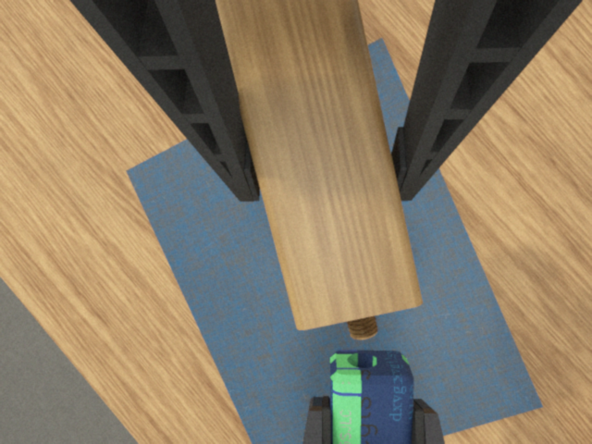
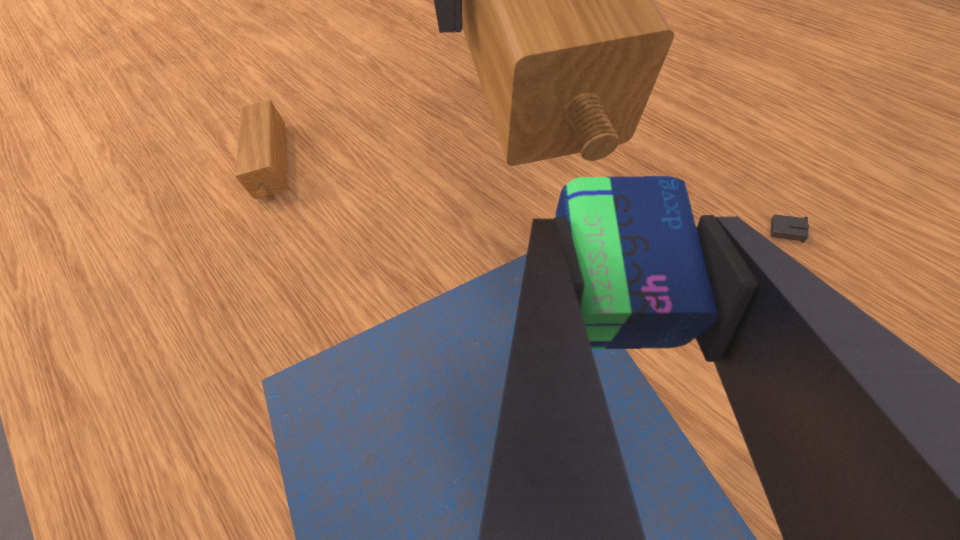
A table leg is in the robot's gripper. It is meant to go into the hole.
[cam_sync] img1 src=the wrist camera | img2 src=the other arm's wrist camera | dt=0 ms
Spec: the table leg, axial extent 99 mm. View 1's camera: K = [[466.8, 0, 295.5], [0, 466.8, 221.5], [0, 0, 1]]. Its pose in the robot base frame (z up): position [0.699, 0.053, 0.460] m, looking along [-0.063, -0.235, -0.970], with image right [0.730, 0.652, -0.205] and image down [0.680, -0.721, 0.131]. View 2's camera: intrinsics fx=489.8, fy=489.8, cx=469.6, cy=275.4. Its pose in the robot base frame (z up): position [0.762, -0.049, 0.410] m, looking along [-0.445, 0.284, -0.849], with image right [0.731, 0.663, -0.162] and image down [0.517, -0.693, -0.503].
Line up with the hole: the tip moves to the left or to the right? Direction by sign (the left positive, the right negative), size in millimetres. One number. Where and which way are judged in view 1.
0
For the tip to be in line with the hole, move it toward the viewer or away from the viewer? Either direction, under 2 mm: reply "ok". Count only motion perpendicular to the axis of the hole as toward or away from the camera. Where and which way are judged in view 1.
away
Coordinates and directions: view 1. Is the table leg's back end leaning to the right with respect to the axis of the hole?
no
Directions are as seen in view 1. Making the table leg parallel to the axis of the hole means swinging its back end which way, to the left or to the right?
right
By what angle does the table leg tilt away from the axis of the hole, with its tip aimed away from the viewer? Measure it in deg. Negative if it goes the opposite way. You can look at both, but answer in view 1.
2
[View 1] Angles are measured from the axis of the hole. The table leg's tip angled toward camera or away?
away
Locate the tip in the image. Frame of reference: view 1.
(364, 333)
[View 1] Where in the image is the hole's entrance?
(362, 360)
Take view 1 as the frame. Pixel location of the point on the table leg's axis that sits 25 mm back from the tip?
(343, 246)
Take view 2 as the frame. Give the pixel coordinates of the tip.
(600, 148)
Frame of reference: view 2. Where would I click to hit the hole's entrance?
(602, 202)
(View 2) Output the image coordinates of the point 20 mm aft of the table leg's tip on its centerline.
(568, 77)
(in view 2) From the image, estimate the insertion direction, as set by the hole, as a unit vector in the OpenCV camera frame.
[0.00, 0.89, -0.45]
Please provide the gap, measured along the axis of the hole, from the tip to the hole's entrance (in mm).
10
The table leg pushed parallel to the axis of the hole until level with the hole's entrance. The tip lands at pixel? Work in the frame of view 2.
(607, 190)
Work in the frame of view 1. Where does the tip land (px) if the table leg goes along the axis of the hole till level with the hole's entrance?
(363, 367)
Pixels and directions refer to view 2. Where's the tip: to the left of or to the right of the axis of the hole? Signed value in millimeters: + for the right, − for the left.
1
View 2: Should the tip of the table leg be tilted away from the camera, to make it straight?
No
